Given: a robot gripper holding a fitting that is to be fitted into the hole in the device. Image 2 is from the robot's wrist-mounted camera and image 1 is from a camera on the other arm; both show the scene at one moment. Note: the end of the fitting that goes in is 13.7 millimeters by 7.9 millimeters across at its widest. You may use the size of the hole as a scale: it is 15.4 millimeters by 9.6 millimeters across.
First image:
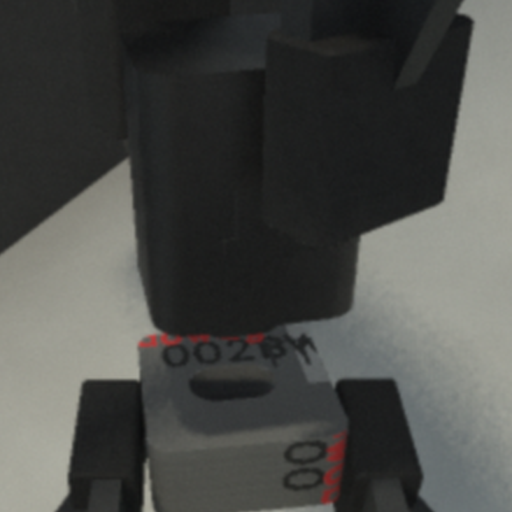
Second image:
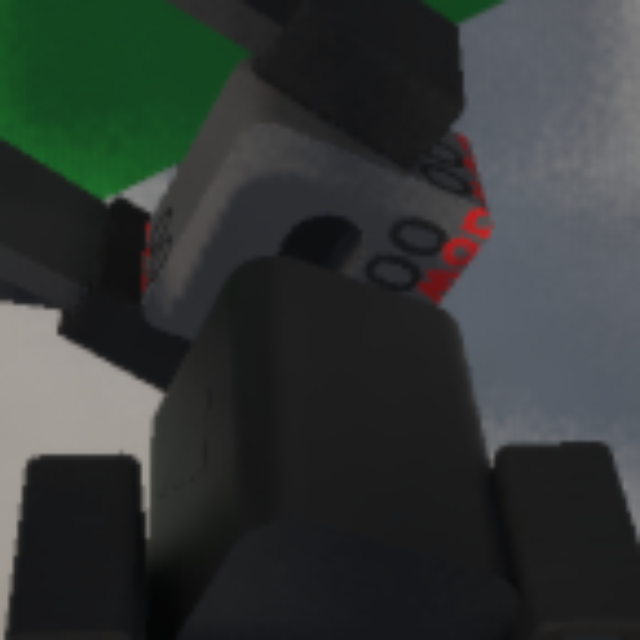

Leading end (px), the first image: [240, 323]
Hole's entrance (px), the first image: [232, 381]
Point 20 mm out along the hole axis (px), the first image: [233, 286]
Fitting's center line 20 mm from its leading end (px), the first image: [240, 214]
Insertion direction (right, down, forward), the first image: [0.02, 0.83, 0.55]
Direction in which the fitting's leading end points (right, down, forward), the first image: [0.03, 0.83, 0.56]
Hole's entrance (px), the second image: [312, 265]
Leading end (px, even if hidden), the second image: [298, 337]
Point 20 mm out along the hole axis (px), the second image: [324, 373]
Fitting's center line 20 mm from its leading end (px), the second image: [308, 458]
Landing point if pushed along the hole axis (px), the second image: [291, 262]
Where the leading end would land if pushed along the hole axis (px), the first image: [238, 390]
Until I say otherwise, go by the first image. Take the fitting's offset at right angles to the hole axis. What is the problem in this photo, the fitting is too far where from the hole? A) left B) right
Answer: B
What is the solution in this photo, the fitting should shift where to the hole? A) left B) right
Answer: A
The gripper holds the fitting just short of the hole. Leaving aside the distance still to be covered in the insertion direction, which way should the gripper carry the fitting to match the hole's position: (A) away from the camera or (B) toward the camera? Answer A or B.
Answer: A
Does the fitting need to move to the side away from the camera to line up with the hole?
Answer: Yes
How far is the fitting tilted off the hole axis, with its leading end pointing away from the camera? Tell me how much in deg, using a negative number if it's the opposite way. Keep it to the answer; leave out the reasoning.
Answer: 0.7
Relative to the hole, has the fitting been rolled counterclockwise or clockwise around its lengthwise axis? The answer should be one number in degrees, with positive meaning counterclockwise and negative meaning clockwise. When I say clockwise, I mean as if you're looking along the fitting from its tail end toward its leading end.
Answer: 3.1
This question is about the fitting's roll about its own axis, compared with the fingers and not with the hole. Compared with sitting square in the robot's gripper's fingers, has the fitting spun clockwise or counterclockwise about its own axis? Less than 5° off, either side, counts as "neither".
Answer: Clockwise
